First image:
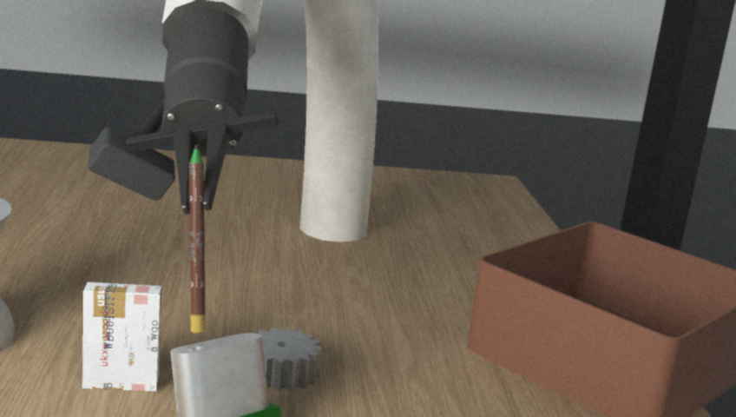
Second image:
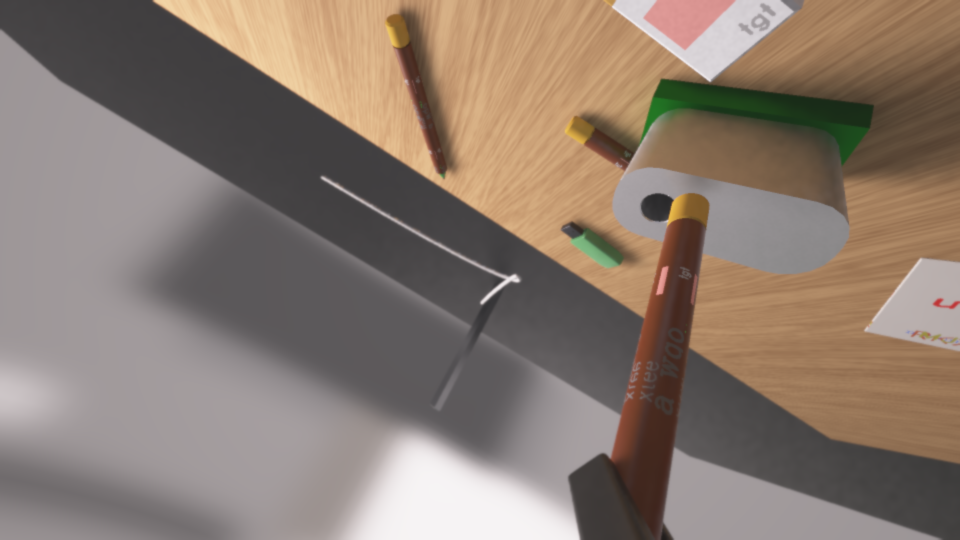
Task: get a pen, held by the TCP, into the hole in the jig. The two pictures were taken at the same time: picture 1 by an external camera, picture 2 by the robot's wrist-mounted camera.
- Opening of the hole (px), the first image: (195, 348)
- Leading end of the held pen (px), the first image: (198, 332)
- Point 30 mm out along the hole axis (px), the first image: (190, 301)
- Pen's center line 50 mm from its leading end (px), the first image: (197, 255)
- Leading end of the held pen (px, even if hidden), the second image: (690, 204)
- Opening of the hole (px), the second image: (658, 208)
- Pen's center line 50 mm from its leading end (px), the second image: (662, 347)
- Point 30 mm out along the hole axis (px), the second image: (634, 266)
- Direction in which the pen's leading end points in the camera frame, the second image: [0.44, -0.70, 0.56]
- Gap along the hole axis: 7.9 mm
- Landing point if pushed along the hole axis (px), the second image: (695, 190)
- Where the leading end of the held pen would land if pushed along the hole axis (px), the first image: (199, 344)
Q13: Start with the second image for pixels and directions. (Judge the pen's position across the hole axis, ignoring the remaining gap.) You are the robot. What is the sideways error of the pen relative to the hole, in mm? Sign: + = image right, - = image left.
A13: +8.2 mm
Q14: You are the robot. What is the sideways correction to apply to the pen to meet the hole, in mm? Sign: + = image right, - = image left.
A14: -8.2 mm
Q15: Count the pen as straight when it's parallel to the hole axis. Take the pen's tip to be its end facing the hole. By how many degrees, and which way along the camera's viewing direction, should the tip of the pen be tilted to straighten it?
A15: 4° away from the camera
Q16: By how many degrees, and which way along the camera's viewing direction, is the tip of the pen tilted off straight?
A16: 4° toward the camera
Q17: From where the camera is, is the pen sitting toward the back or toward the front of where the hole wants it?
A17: front
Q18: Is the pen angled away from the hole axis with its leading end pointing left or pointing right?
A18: Left
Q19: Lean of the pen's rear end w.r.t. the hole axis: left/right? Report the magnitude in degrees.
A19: Right, 4 deg
